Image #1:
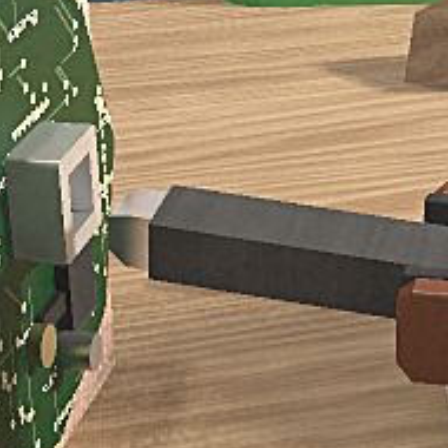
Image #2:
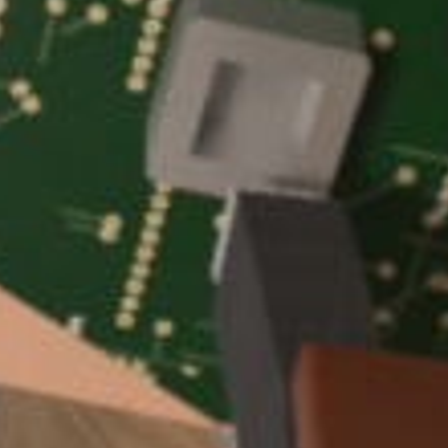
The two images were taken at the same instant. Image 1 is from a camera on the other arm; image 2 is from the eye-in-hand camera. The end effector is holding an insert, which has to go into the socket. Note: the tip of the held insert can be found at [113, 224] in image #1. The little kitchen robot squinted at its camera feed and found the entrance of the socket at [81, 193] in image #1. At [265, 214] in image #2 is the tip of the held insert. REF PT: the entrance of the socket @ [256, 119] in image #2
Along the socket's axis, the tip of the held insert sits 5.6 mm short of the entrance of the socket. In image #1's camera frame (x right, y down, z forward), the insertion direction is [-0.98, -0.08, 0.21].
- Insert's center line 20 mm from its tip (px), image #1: [270, 248]
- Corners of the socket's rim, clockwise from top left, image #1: [89, 151], [94, 210], [73, 236], [68, 175]
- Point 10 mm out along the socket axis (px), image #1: [157, 198]
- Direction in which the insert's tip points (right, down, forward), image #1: [-0.97, -0.16, 0.16]
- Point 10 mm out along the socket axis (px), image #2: [261, 185]
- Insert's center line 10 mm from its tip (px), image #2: [282, 286]
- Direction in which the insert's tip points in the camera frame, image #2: [-0.09, -0.63, 0.77]
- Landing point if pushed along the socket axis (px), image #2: [262, 177]
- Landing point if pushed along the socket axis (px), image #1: [70, 220]
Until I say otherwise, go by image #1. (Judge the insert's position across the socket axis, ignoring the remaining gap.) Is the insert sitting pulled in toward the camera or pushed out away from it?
Pulled in toward the camera, 3.5 mm.
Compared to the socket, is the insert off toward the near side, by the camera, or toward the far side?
Toward the near side, 3.5 mm.
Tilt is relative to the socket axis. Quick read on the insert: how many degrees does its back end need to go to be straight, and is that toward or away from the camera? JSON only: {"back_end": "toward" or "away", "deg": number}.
{"back_end": "toward", "deg": 2}
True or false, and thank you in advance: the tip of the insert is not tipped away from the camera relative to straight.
True
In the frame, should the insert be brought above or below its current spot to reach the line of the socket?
Above
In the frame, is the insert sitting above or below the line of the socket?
Below
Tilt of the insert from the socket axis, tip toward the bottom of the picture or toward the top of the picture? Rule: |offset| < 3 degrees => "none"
Up
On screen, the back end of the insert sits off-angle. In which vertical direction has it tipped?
Down
